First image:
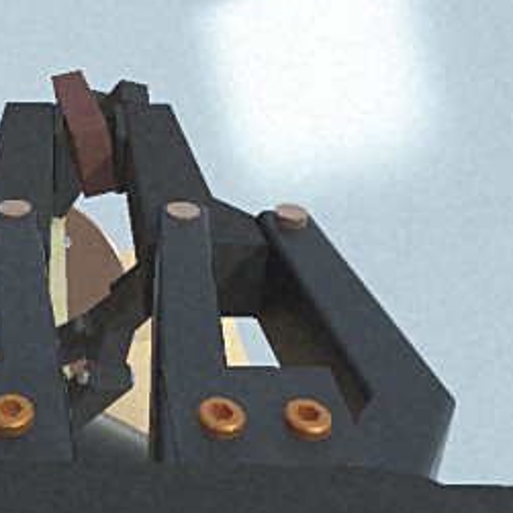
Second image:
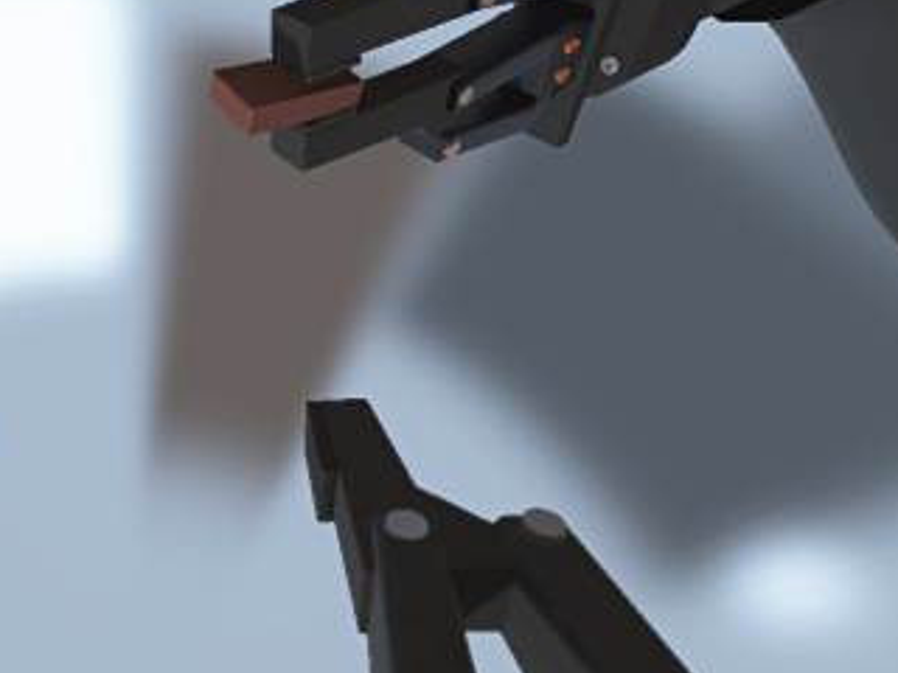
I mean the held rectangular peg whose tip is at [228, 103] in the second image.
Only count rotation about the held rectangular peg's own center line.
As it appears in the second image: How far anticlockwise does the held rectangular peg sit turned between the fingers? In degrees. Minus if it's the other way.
-12

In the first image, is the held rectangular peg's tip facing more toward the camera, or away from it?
Away

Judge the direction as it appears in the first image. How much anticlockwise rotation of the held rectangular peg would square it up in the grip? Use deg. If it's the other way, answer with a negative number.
-12
